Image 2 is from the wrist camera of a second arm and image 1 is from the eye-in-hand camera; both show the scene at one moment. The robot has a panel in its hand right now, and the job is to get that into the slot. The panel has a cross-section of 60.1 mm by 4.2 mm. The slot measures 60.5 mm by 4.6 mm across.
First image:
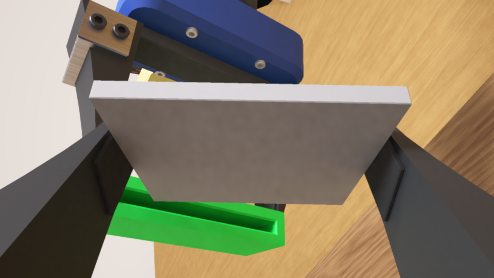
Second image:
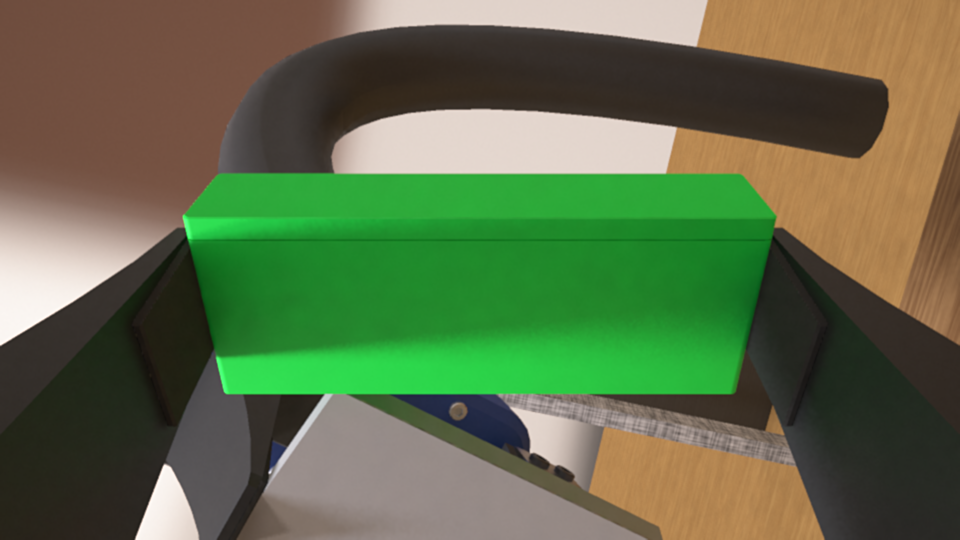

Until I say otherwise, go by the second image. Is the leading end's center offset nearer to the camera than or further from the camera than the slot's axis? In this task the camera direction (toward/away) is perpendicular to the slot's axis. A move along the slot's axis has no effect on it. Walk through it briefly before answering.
The second image: leading end at (513, 463), slot at (479, 363)
The first image: leading end at (248, 197), slot at (207, 212)
Let g be the gap along the axis, d the offset away from the second image's camera, and s the offset to the right in the second image
s ≈ 5.2 mm
In the second image it looks 15.4 mm out along the axis: 0.79 g - 0.61 d + 0.02 s = 15.4
In the first image it looks 1.4 mm across the axis (down is positive): 0.85 d + 0.53 s = 1.4
Solving: g = 18.1 mm, d = -1.6 mm
=> nearer
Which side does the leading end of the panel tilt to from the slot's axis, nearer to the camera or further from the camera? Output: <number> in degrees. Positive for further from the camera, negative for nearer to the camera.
+2
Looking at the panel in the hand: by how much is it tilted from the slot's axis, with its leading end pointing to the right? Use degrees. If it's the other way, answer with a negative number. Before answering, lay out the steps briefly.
Leading end at (513, 463)
10 mm back along its center line: (477, 502)
If it were straight, that would be at (511, 508)
The difference has a component of 34.2 px to the left
At about 6.24 px/mm, that's 34.2 / 6.24 = 5.5 mm
Its rear end leans asin(5.5 / 10) = 33° that way, so its leading end points to the right
=> +33
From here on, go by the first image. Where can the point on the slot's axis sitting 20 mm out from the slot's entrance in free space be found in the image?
(237, 197)
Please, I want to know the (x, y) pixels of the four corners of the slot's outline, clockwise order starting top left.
(122, 187), (275, 221), (275, 233), (119, 201)
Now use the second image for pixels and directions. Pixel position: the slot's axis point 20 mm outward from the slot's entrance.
(479, 464)
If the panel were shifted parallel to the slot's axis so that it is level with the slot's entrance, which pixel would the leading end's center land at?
(516, 370)
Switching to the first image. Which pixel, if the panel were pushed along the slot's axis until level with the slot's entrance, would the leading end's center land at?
(220, 210)
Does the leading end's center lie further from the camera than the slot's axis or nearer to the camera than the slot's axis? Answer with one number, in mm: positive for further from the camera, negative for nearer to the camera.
+5.2
